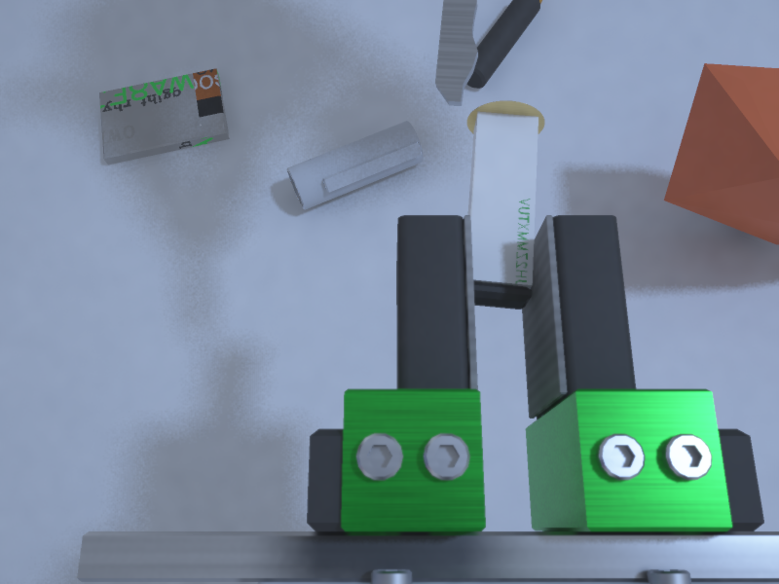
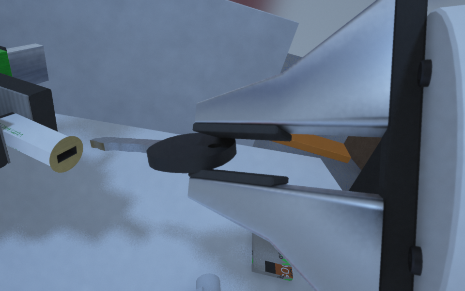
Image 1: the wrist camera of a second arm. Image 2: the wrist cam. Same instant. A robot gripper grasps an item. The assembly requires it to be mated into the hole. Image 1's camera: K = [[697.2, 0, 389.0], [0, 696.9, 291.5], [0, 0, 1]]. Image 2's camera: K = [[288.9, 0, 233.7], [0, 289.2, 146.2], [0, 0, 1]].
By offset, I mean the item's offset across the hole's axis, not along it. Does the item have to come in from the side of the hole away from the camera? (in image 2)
Yes

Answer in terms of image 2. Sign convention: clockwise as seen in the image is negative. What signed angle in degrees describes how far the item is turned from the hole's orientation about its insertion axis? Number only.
-7

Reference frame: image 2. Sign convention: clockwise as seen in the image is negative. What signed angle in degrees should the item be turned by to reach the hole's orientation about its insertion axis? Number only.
7

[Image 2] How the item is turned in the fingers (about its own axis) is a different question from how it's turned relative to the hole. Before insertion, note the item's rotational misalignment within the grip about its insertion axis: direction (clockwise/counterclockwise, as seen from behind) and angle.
Counterclockwise, 23°

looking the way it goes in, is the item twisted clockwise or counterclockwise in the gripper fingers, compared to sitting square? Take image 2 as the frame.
counterclockwise

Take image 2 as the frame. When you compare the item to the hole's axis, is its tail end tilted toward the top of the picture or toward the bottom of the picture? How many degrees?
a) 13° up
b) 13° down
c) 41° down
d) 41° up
a

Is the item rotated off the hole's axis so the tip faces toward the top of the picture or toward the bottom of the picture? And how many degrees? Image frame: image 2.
down, 13°

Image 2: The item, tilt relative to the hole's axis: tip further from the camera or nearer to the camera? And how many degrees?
further, 14°

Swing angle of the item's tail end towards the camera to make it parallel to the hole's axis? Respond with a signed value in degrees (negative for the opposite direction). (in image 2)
-14

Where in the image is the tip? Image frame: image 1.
(454, 103)

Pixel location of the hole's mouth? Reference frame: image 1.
(505, 123)

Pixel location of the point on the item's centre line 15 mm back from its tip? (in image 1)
(463, 16)

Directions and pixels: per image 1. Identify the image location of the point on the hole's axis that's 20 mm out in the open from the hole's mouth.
(510, 28)

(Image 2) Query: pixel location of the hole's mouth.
(67, 154)

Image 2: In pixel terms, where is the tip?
(93, 143)

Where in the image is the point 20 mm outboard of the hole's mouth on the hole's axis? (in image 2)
(114, 176)

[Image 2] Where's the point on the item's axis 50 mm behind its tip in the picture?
(216, 152)

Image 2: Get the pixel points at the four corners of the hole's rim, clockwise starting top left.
(56, 155), (76, 145), (76, 153), (57, 163)

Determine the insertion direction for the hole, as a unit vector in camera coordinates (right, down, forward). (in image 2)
[-0.91, -0.35, 0.24]

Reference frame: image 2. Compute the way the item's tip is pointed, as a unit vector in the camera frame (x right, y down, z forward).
[-0.91, -0.06, 0.40]

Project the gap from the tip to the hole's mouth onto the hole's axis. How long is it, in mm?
2.3 mm

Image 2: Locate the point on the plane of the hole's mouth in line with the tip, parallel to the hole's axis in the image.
(87, 140)

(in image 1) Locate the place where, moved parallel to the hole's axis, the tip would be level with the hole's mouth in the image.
(454, 115)

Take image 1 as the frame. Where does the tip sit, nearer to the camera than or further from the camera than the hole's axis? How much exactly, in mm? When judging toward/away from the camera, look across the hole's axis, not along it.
nearer, 1.8 mm

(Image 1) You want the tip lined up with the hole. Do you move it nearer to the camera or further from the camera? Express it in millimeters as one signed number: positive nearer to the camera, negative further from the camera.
-1.8
